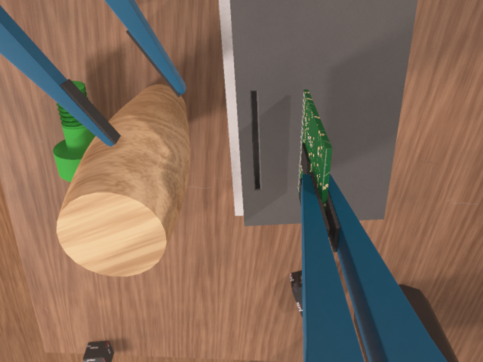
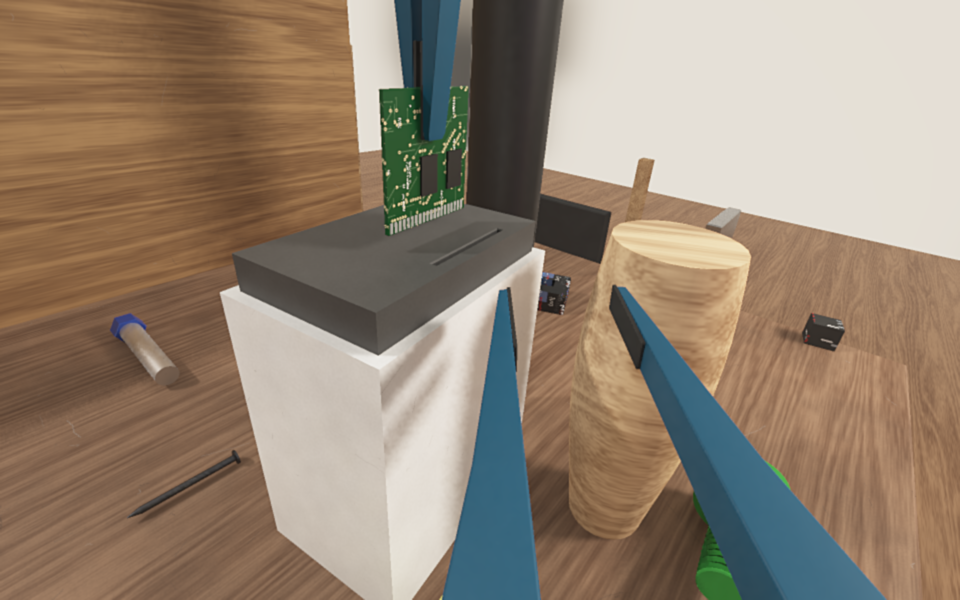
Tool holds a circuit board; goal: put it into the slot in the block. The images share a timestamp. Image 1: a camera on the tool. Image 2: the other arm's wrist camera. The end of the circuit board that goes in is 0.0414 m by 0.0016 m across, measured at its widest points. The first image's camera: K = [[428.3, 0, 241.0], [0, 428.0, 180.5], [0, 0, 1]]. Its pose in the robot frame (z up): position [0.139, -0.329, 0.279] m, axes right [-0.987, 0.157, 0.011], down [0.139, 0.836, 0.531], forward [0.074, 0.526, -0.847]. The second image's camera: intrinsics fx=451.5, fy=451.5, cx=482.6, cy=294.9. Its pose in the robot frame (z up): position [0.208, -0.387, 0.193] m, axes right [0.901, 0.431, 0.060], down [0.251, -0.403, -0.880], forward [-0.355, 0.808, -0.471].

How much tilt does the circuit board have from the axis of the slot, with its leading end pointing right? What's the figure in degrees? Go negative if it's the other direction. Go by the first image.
0

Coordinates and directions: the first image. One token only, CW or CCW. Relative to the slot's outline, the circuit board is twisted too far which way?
CW

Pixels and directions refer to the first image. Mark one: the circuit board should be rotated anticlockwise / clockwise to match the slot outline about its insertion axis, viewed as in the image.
anticlockwise
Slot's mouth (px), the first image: (256, 143)
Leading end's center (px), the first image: (302, 143)
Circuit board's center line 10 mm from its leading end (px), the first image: (306, 156)
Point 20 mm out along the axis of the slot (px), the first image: (258, 170)
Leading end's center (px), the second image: (428, 220)
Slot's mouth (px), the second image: (470, 244)
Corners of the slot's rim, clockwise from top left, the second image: (431, 263), (497, 228), (501, 229), (436, 265)
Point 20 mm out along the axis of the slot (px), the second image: (472, 188)
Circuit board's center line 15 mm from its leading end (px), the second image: (428, 178)
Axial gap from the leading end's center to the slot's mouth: 5.6 mm
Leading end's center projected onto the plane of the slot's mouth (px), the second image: (428, 235)
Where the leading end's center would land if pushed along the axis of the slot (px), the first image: (300, 136)

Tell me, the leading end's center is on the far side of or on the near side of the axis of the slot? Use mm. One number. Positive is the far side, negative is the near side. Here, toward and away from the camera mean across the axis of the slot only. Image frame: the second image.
8.0

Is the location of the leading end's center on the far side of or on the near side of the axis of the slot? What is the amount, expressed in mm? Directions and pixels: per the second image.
8.0 mm to the far side
